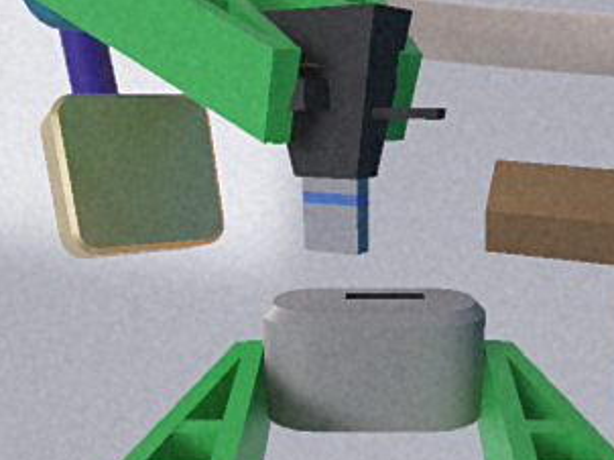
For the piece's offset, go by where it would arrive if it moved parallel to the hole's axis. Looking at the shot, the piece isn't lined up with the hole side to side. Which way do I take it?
Right

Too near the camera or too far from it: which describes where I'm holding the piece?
Too far from it.
